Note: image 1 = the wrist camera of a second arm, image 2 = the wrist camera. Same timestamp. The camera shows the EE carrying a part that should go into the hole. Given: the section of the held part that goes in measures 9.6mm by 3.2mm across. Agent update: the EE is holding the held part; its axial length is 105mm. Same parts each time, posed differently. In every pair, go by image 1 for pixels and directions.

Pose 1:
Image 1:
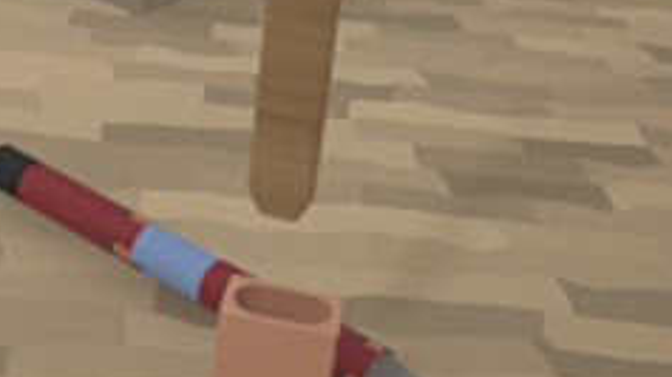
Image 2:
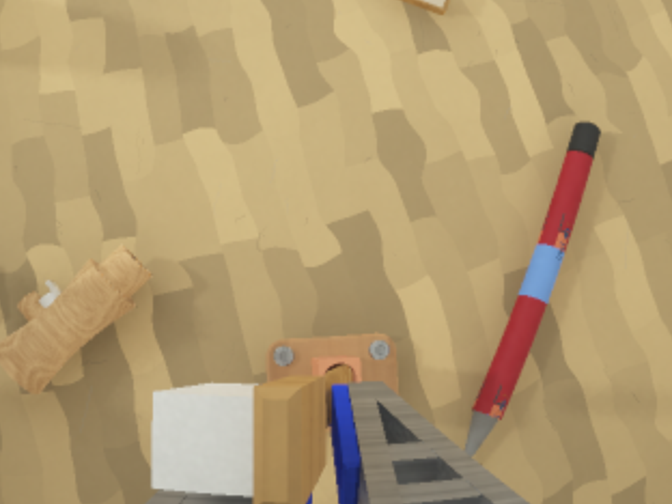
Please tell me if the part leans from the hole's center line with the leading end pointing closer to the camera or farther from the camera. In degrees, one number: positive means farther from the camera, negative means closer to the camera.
8

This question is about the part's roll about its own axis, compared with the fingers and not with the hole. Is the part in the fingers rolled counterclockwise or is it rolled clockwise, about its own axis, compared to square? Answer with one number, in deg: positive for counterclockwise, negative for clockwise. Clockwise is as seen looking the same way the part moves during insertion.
0

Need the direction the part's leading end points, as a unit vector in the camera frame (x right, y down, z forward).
[-0.05, 0.86, 0.50]

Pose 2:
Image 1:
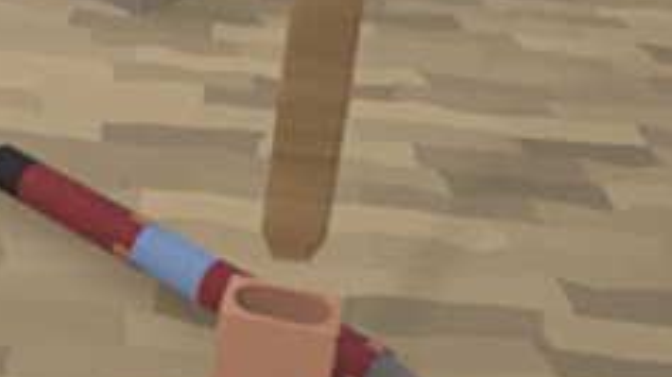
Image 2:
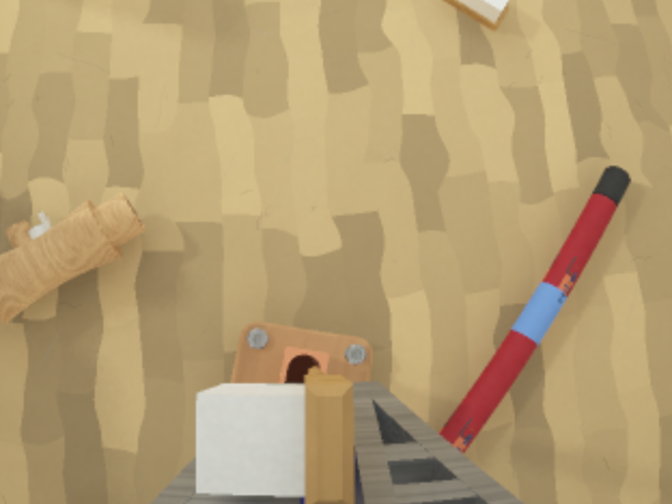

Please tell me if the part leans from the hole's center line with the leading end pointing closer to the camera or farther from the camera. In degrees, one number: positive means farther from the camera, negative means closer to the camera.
2

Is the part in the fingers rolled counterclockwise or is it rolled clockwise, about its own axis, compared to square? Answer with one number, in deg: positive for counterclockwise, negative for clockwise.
0

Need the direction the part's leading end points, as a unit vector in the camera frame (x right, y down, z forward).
[-0.08, 0.91, 0.41]
